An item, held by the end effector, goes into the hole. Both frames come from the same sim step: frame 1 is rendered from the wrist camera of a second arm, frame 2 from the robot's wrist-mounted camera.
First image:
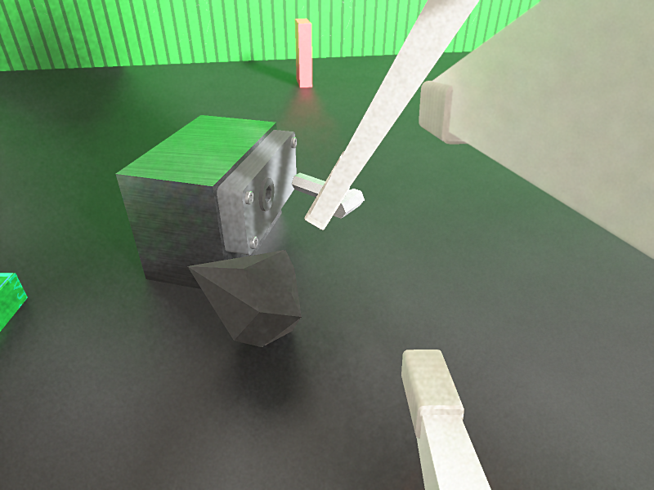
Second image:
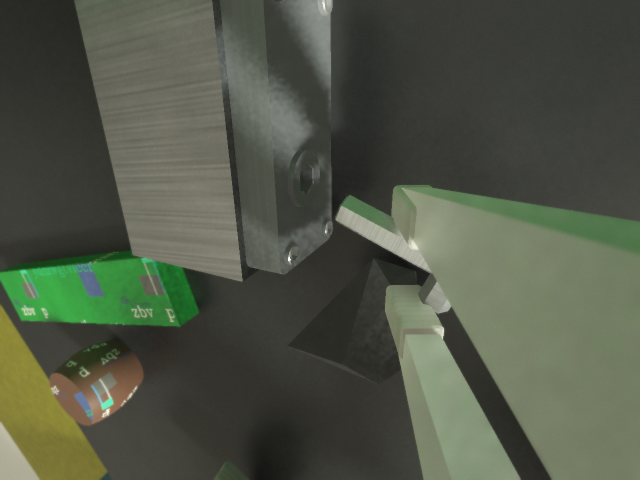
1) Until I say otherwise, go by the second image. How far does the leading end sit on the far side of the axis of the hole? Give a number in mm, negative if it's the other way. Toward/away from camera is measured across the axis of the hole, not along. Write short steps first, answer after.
The second image: leading end at (342, 208), hole at (307, 178)
The first image: leading end at (296, 180), hole at (268, 194)
Let g be the gap along the axis, d the offset away from the second image's camera, and s the offset downward in the second image
s ≈ 7.0 mm
In the second image it looks 9.8 mm out along the axis: 0.89 g + 0.46 d - 0.02 s = 9.8
In the first image it looks -8.4 mm across the axis (down is positive): 0.97 d + 0.23 s = -8.4
Solving: g = 16.5 mm, d = -10.3 mm
=> -10.3

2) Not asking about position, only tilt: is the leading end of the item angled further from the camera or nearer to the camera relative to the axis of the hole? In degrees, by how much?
nearer, 7°

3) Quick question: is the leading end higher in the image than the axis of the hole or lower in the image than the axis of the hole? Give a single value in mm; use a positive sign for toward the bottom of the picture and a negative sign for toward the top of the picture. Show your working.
Leading end at (342, 208), hole at (307, 178)
Gap along the axis ≈ 16.5 mm
Pushed straight in, it lands at (287, 201)
Its miss has a component of 24.3 px toward the bottom of the picture
Scale that way ≈ 3.47 px/mm
Offset = 24.3 / 3.47 = 7.0 mm
=> +7.0

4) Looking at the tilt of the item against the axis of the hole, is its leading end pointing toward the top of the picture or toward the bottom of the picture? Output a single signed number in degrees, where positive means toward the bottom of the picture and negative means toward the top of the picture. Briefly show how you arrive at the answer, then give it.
Leading end at (342, 208)
10 mm back along its center line: (375, 226)
If it were straight, that would be at (378, 212)
The difference has a component of 13.8 px toward the bottom of the picture
At about 3.94 px/mm, that's 13.8 / 3.94 = 3.5 mm
Its rear end leans asin(3.5 / 10) = 20° that way, so its leading end points toward the top of the picture
=> -20

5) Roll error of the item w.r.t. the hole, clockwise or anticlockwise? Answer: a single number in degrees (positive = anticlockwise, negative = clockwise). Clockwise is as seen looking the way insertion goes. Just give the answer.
-2
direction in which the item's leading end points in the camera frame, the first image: [-0.81, -0.34, 0.47]
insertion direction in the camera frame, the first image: [-0.97, -0.14, 0.19]
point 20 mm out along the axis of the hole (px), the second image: (370, 185)
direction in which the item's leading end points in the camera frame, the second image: [-0.84, -0.49, 0.23]
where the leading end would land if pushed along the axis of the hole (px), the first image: (264, 176)

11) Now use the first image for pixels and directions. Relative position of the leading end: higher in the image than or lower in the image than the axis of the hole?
higher

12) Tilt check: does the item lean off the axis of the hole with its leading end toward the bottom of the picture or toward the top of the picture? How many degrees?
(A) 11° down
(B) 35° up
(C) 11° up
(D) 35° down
C
